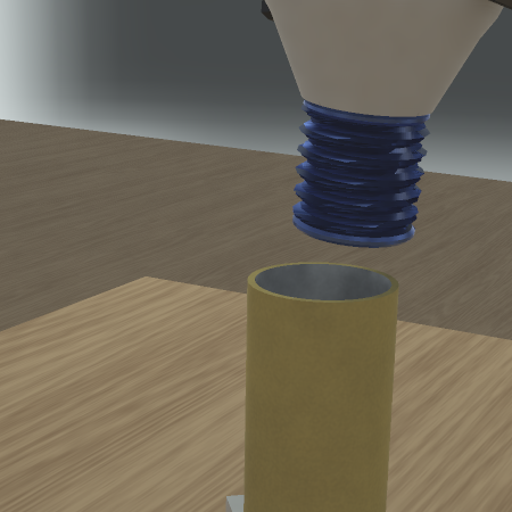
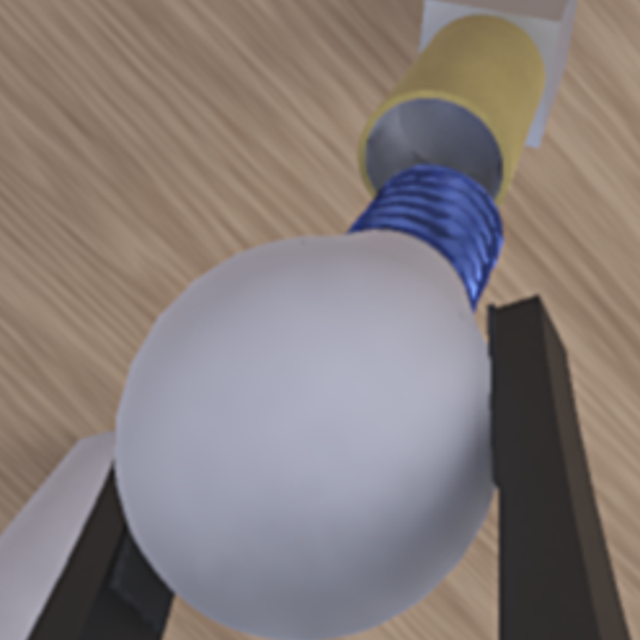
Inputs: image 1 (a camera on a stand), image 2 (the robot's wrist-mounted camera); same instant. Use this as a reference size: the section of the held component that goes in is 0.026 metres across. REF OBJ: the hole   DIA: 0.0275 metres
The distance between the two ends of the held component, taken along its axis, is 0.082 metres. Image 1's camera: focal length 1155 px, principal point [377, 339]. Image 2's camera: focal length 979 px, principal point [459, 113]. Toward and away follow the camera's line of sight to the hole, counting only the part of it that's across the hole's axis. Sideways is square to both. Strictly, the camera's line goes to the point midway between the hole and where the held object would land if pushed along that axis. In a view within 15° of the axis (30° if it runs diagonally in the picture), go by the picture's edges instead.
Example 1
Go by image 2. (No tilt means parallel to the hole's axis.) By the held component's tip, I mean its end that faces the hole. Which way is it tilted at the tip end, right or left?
right

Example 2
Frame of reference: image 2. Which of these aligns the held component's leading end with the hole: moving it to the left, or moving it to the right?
left

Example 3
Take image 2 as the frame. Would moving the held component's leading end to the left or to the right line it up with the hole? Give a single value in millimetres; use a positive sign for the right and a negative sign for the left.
-6.1

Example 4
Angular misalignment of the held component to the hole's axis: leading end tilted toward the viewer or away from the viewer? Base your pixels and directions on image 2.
toward

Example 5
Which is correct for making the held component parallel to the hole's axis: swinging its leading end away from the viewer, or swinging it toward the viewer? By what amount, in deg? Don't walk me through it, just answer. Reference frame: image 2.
4° away

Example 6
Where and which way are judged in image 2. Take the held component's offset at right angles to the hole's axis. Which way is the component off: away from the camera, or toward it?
away
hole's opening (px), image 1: [323, 281]
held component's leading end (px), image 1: [353, 229]
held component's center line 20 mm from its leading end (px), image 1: [364, 132]
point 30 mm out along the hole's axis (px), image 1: [329, 131]
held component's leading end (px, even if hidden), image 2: [439, 223]
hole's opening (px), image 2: [433, 164]
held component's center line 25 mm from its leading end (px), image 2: [394, 296]
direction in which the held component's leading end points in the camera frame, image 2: [0.28, -0.38, 0.88]
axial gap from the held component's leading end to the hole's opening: 9.5 mm
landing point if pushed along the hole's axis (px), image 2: [450, 200]
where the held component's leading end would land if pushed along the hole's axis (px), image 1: [351, 274]

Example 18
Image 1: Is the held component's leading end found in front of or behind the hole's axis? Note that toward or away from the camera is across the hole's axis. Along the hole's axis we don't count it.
behind

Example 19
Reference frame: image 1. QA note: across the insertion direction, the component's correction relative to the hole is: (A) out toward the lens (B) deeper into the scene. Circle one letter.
A
